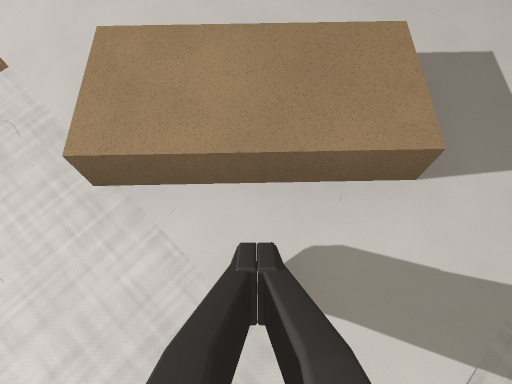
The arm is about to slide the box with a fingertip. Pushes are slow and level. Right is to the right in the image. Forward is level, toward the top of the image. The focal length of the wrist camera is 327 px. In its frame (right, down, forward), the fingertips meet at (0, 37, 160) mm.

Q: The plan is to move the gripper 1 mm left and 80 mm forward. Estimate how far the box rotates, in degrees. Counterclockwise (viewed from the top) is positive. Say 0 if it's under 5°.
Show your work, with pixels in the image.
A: The push goes from (257, 267) to (255, 131).
In the image, it goes mostly up.
The center of mass is at (253, 101). Projected to the push's height, it's at (253, 109).
The push's line passes through the center of mass.
Pushing up, through the center of mass, slides it with almost no turn.
Answer: 0
